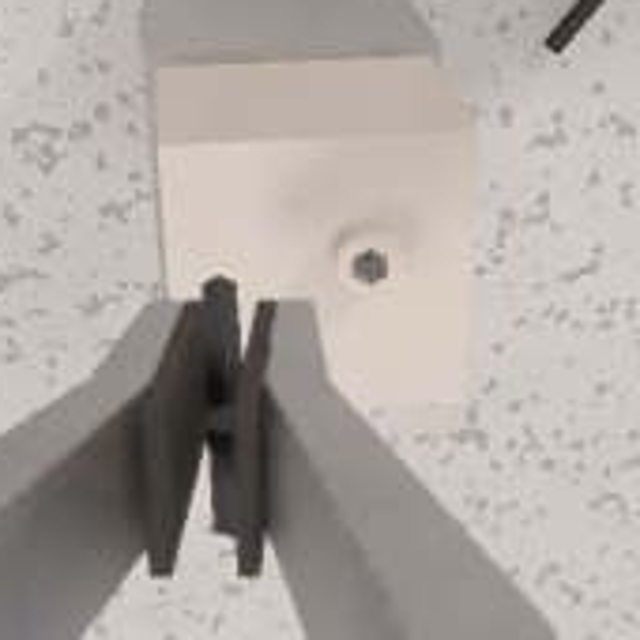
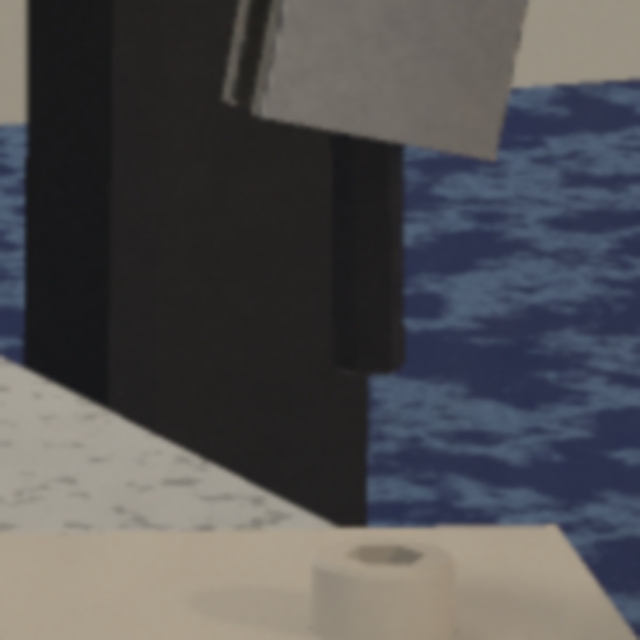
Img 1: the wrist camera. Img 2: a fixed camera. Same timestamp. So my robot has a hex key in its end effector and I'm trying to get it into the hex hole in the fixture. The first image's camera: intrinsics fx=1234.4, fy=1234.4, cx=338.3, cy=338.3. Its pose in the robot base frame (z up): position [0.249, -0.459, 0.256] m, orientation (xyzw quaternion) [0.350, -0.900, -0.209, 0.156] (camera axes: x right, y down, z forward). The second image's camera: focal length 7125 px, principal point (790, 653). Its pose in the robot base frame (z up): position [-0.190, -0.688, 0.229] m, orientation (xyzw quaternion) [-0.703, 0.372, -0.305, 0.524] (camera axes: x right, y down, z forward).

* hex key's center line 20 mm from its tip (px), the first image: (224, 376)
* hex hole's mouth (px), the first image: (370, 267)
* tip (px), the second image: (369, 370)
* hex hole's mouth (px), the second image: (384, 555)
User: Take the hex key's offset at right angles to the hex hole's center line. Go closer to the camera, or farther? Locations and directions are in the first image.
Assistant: Farther.
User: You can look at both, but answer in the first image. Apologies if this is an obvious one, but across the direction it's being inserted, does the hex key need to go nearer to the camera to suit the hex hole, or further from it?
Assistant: further
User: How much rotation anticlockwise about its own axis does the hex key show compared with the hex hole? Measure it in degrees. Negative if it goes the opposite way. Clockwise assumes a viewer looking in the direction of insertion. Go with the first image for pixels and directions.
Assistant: 0
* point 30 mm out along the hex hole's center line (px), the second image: (395, 108)
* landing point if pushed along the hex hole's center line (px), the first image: (216, 263)
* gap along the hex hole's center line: 7.8 mm
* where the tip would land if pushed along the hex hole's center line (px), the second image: (366, 480)
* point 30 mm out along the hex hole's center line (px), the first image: (411, 384)
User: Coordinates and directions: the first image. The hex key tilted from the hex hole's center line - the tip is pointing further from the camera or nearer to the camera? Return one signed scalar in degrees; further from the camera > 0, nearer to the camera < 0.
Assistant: -1
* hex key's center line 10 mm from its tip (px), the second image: (368, 226)
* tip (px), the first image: (219, 290)
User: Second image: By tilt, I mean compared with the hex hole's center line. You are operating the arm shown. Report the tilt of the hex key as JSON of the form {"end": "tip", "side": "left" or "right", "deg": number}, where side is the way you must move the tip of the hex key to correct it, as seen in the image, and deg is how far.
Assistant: {"end": "tip", "side": "left", "deg": 2}
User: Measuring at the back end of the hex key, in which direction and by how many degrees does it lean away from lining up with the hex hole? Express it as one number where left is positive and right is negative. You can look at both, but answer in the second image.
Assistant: +2°
